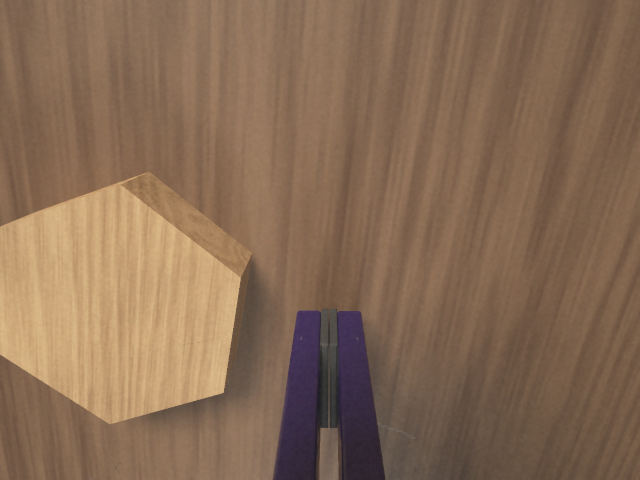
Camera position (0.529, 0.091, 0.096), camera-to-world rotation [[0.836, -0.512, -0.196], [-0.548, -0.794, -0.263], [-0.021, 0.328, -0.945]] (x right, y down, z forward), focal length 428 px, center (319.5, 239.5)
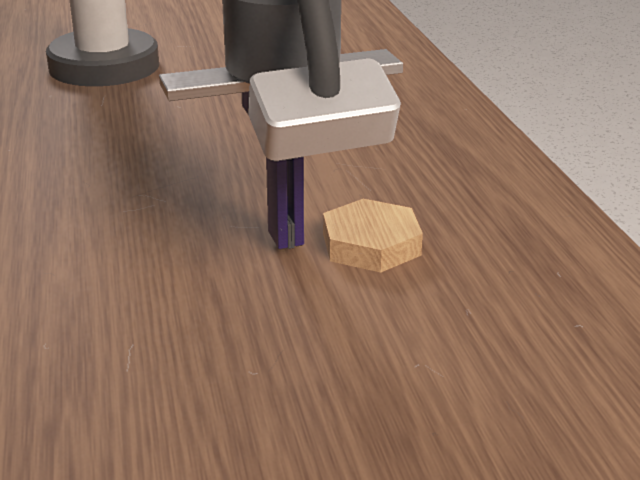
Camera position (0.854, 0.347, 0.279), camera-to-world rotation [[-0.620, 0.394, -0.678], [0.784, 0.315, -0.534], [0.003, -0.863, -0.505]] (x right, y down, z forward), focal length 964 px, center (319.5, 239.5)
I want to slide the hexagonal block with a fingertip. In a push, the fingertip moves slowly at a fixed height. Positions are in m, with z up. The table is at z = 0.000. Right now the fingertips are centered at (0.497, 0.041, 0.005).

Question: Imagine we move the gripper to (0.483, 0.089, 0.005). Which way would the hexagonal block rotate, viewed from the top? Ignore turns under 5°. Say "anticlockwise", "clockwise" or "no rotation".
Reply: anticlockwise
